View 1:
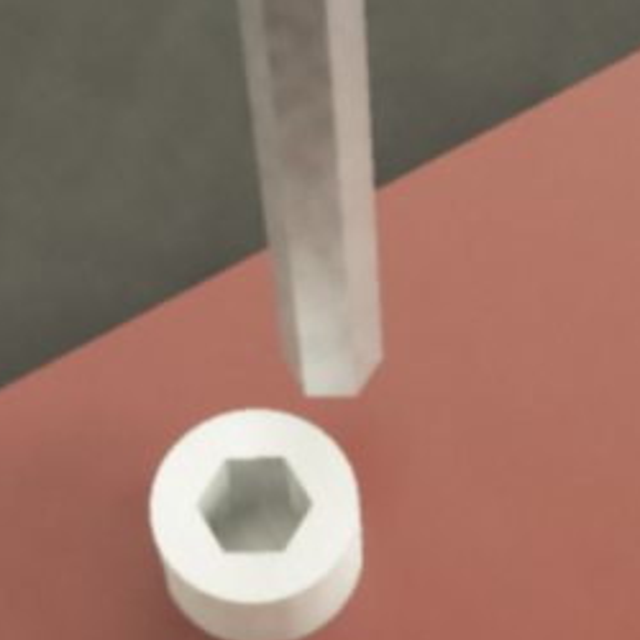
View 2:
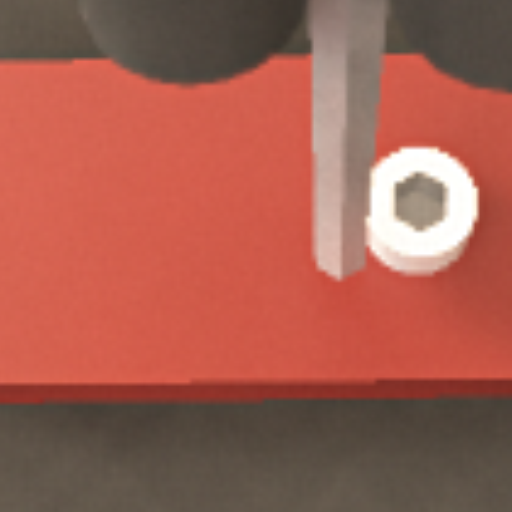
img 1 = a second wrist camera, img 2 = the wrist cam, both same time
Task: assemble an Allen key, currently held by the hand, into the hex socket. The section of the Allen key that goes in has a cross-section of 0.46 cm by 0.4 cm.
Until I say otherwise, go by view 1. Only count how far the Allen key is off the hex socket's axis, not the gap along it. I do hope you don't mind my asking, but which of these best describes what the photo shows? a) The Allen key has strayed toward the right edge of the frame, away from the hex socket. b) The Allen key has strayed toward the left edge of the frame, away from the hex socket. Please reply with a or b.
a
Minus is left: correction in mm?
-4.4 mm
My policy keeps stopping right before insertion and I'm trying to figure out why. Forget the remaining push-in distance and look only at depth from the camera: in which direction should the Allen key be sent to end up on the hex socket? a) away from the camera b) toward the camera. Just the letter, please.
b
